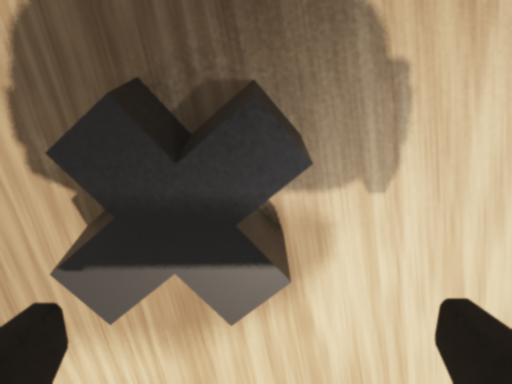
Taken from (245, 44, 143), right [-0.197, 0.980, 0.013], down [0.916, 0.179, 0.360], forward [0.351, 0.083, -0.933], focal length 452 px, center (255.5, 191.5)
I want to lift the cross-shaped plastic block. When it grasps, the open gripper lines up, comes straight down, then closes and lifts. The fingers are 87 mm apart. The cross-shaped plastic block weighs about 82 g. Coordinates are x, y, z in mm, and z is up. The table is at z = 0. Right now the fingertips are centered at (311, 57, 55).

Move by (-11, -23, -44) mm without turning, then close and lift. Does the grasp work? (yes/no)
yes
